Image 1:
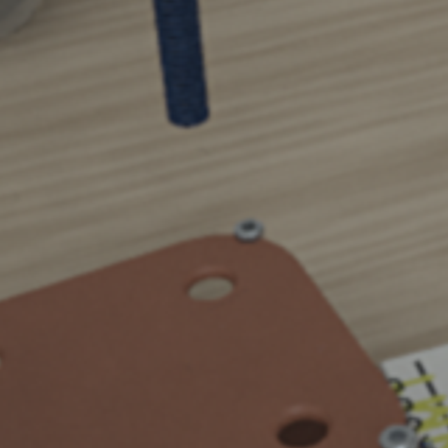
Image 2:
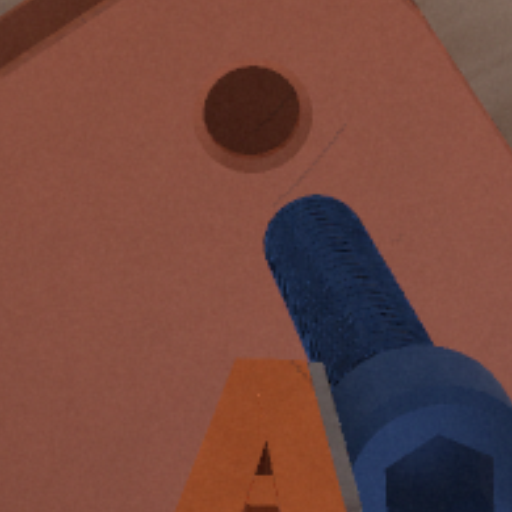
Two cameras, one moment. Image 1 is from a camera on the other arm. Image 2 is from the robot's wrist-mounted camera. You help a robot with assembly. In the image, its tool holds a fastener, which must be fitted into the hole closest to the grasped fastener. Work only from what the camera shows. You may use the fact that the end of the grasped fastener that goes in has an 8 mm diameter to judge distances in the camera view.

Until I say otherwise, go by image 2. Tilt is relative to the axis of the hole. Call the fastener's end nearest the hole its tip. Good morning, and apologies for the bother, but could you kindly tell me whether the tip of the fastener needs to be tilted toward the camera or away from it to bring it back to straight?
Away
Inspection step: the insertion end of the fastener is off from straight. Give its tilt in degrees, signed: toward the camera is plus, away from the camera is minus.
2°
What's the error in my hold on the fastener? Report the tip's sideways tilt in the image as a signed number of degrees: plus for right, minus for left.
-4°
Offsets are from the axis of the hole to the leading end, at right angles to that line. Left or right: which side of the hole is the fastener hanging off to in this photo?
right
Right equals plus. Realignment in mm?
-2.0 mm
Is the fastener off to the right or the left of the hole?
It's off to the right.
